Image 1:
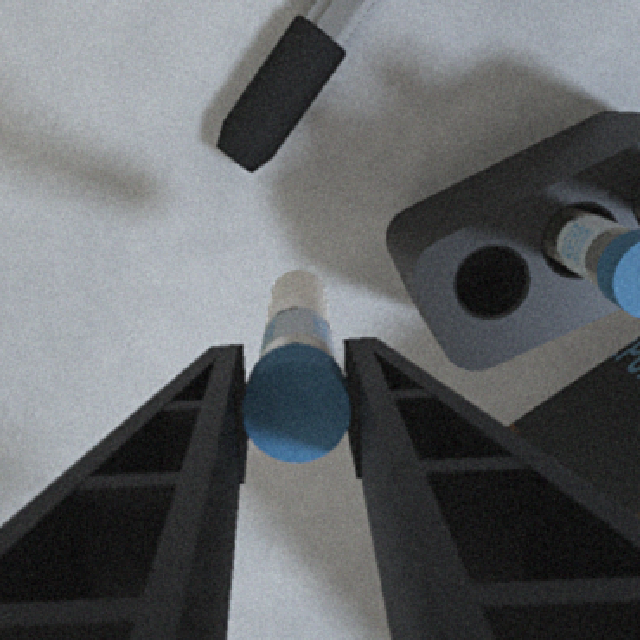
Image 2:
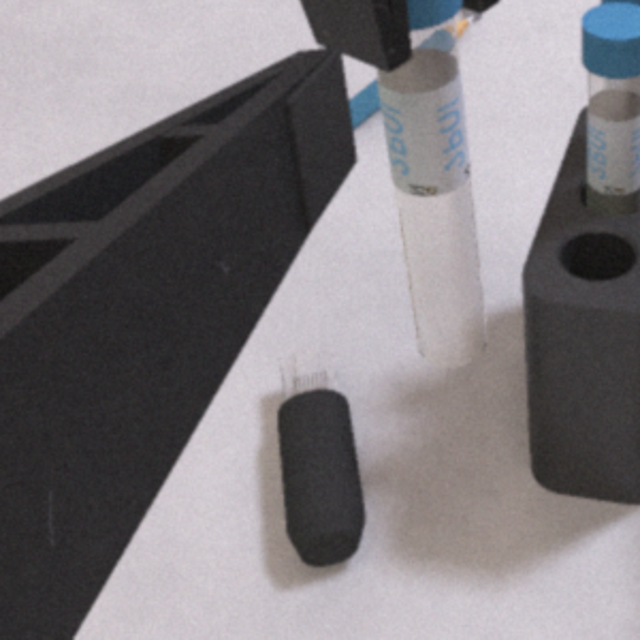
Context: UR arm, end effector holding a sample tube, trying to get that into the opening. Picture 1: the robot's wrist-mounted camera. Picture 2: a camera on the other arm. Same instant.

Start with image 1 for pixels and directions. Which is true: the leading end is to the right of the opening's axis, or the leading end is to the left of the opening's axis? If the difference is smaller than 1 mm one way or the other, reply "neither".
left
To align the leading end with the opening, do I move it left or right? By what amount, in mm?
right, 42.0 mm
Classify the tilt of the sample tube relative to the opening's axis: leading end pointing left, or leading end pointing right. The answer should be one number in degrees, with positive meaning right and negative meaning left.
1
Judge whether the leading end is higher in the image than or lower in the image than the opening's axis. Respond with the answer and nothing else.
lower
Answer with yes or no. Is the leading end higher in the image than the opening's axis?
no
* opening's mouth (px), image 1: x=492, y=282
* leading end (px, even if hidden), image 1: x=298, y=297
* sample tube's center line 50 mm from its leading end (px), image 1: x=297, y=362
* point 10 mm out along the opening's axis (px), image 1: x=502, y=292
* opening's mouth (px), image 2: x=597, y=253
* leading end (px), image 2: x=453, y=344
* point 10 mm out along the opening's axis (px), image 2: x=598, y=213
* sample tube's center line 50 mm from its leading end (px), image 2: x=422, y=99
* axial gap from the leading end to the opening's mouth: 9.3 mm
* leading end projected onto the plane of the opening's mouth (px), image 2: x=456, y=382
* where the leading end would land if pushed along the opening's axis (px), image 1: x=297, y=288
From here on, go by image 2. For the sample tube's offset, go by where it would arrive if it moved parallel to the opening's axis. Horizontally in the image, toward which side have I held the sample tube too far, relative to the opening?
The left.
